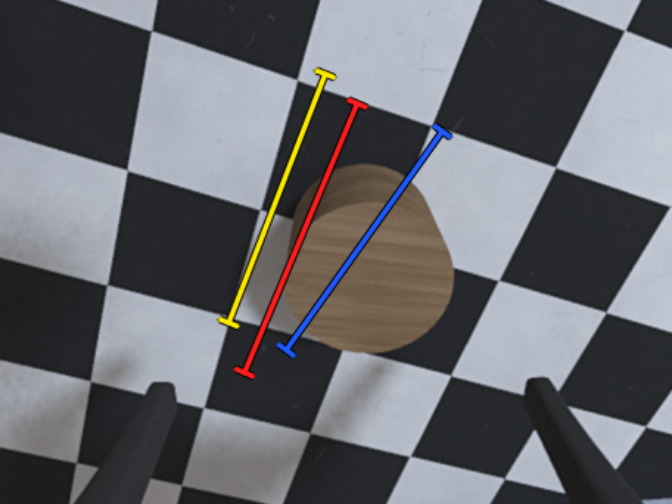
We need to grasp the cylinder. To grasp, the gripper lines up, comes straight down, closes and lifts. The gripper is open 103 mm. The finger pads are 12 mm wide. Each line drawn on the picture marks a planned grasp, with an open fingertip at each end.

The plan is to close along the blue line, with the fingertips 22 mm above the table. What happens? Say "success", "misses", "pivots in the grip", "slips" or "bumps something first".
success
